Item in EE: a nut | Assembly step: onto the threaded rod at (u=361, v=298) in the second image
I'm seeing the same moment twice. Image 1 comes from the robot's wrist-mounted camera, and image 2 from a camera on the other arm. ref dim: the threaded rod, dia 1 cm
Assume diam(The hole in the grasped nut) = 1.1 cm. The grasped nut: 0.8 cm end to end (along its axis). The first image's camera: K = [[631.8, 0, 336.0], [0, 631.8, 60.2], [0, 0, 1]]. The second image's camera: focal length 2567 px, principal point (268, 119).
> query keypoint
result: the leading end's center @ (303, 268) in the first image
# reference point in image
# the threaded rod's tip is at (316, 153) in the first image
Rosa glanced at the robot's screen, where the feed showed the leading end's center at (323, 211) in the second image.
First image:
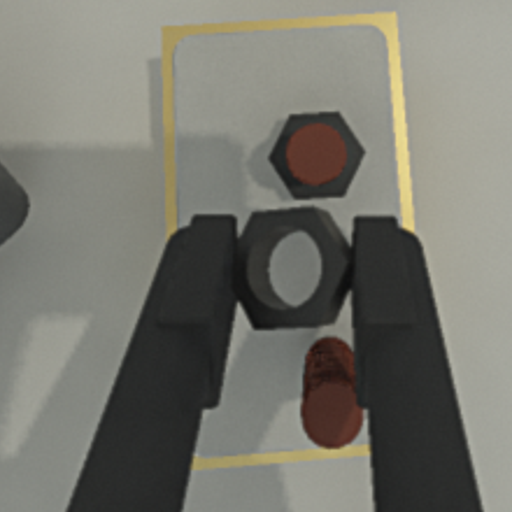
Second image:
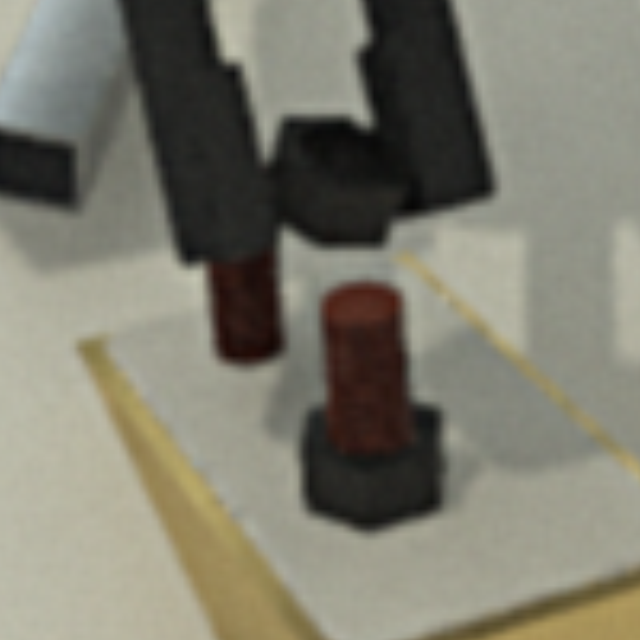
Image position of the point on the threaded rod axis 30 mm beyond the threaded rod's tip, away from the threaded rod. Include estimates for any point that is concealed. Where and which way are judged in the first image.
(314, 149)
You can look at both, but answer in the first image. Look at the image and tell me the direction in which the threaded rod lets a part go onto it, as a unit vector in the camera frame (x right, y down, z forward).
[-0.02, 0.16, 0.99]
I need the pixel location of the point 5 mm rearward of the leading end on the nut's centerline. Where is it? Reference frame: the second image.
(335, 176)
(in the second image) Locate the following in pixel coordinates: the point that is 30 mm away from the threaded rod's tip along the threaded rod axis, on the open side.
(342, 54)
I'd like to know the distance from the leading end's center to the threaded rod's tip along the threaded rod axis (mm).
3 mm
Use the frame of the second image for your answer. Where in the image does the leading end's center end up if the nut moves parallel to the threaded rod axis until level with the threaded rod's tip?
(325, 233)
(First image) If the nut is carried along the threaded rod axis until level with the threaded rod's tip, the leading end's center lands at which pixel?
(303, 265)
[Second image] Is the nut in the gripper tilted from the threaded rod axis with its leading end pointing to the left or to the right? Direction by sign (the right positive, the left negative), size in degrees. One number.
-19
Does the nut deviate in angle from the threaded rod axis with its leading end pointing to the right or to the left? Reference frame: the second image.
Left
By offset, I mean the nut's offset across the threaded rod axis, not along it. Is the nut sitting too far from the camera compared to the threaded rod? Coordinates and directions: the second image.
Yes
